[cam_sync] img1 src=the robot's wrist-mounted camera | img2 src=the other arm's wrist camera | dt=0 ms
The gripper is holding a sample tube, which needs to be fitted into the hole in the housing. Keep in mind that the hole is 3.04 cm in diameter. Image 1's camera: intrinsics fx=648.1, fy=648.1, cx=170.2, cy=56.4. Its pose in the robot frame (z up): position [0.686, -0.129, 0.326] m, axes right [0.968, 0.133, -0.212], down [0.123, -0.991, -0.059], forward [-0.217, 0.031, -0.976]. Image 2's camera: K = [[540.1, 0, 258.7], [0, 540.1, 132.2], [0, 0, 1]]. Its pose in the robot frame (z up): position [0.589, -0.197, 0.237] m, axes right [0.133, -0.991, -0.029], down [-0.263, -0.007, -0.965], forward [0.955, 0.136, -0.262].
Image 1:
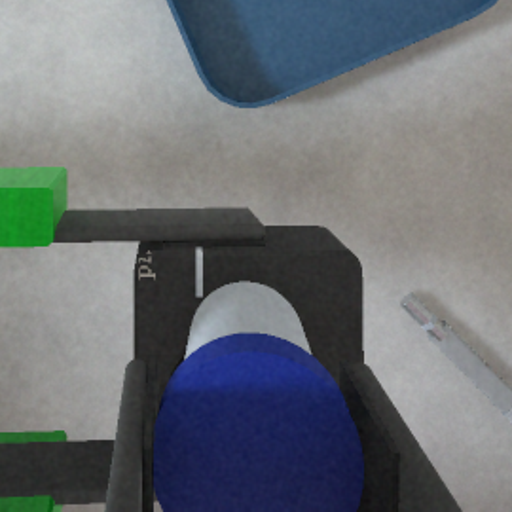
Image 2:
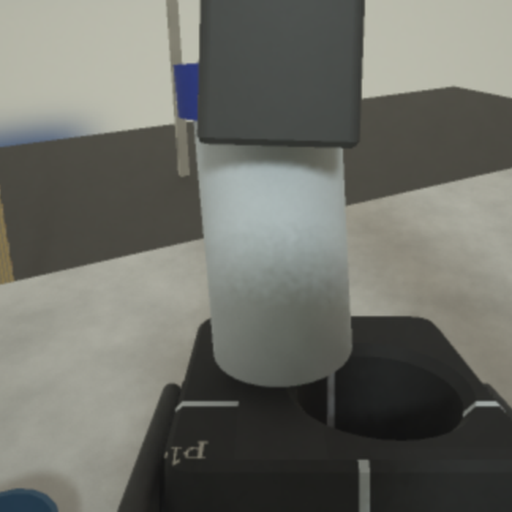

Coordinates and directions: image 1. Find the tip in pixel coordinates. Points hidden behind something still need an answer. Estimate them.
(246, 338)
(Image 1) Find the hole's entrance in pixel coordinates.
(228, 404)
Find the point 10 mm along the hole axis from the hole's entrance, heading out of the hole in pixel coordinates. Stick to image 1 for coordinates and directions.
(232, 426)
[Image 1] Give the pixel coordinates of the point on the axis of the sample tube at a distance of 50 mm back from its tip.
(253, 442)
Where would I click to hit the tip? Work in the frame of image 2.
(282, 349)
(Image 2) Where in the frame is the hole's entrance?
(377, 383)
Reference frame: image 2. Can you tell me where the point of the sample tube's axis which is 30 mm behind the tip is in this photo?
(272, 199)
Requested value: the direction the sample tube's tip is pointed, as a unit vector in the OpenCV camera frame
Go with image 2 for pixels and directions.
[0.07, 0.99, 0.14]
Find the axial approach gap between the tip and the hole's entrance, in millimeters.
5 mm
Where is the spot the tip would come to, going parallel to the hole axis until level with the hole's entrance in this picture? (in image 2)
(282, 372)
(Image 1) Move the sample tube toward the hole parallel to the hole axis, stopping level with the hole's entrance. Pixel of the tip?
(244, 330)
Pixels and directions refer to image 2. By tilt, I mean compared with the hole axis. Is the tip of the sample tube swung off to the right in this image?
Yes.
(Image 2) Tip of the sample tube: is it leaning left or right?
Right.
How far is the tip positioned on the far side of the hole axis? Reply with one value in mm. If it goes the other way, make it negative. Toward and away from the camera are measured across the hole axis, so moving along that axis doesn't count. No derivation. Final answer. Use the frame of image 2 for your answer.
+2
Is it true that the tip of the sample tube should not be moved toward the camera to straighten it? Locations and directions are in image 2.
No
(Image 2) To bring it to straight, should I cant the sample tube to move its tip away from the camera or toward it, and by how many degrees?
Tip toward the camera, 6°
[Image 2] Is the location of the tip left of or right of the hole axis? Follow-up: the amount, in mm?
left, 18 mm
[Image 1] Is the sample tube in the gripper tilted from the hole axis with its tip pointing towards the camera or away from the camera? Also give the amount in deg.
away, 5 degrees
